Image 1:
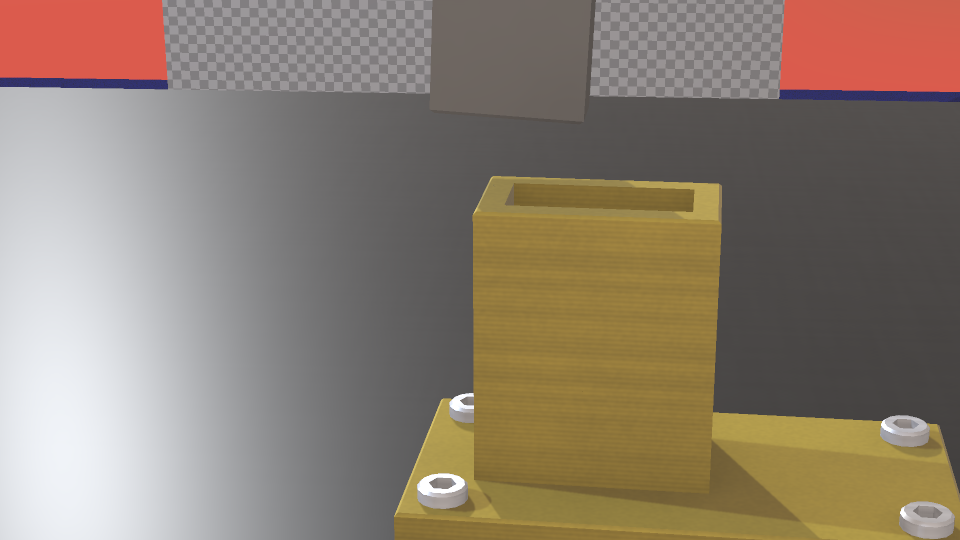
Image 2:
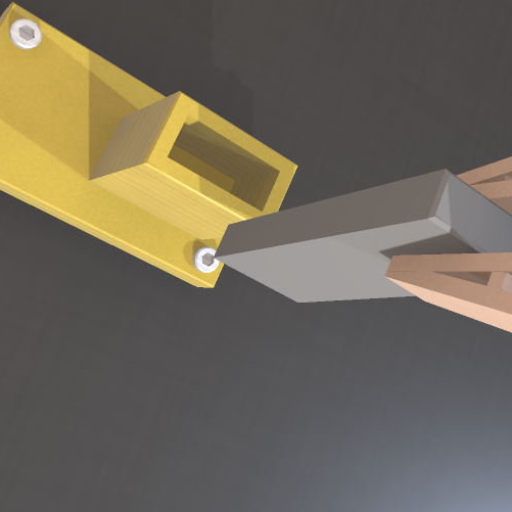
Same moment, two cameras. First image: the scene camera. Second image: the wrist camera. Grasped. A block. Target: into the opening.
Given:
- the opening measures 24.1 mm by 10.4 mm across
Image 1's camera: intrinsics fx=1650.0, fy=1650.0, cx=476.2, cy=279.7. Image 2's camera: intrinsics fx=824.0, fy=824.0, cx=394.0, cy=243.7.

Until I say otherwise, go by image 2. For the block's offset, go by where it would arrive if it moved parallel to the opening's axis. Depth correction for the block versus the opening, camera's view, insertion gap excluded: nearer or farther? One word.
nearer
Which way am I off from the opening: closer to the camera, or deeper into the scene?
Deeper into the scene.
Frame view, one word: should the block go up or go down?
up
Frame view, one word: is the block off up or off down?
down
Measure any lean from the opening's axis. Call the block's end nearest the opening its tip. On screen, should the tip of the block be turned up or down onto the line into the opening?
up
